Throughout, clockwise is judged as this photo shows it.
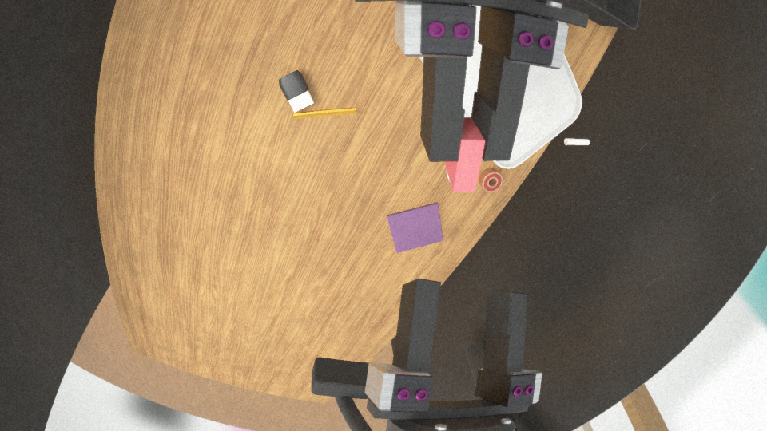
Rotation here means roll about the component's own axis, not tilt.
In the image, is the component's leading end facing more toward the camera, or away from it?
away
